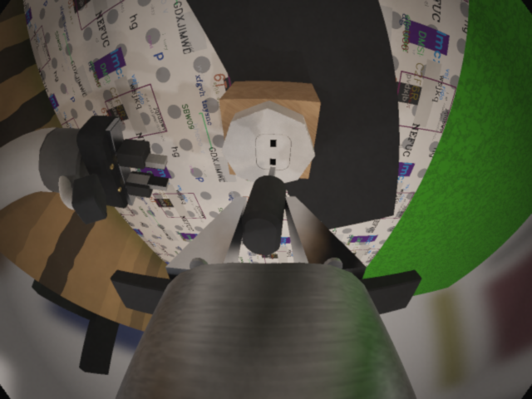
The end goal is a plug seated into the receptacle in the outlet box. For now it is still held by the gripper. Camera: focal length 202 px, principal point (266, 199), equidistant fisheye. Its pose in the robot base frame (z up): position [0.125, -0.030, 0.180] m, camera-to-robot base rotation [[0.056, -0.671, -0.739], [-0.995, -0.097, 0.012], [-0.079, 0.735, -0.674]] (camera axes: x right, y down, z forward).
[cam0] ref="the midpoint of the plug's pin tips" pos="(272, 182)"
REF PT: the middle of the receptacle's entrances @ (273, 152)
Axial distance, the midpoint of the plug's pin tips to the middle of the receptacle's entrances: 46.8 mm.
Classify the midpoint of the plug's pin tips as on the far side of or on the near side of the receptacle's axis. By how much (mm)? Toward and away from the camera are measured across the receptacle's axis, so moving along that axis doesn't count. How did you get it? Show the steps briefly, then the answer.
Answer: Tip at (272, 182), receptacle at (273, 152)
Gap along the axis ≈ 46.8 mm
Pushed straight in, it lands at (275, 149)
Its miss has a component of 3.5 px to the near side
Scale that way ≈ 0.85 px/mm
Offset = 3.5 / 0.85 = 4.1 mm
So: near side, 4.1 mm

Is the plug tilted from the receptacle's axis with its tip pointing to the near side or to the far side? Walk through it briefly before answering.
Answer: If it were straight, the plug would be seen about 43° from end-on
It's seen about 34° from end-on
Its back end leans 43 - 34 = 9° to the near side, so its tip points to the far side
So: far side

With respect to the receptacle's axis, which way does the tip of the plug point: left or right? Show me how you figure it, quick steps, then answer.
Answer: Tip at (272, 182)
50 mm back along its center line: (262, 228)
If it were straight, that would be at (267, 236)
The difference has a component of 5.8 px left
At about 1.64 px/mm, that's 5.8 / 1.64 = 3.5 mm
Its back end leans asin(3.5 / 50) = 4° that way, so its tip points right
So: right

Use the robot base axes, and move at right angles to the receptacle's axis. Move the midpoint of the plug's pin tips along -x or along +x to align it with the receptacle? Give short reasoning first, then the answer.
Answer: Move right ≈ -1.8 mm, along [0.01, -1.00, 0.00]
Move to the far side ≈ 4.1 mm, along [-1.00, -0.01, 0.00]
x: -1.8 × 0.01 + 4.1 × -1.0 = -4.1 mm
So: -x

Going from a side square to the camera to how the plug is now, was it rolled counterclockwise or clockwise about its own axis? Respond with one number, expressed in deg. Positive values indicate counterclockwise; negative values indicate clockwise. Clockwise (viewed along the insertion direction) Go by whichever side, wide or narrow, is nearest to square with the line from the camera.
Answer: 8

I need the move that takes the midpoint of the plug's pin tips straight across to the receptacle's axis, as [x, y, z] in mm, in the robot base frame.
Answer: [-4.1, 1.7, 0.0]

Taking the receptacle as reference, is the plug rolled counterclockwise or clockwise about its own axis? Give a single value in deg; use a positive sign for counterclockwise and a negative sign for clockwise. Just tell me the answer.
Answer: 0

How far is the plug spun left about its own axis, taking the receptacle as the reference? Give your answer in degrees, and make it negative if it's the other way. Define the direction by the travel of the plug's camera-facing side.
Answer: 0

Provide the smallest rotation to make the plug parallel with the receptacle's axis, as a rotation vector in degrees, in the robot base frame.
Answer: [4, -9, 0]
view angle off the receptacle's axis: 34 deg
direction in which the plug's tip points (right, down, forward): [0.14, -0.61, 0.78]
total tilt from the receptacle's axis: 10 deg
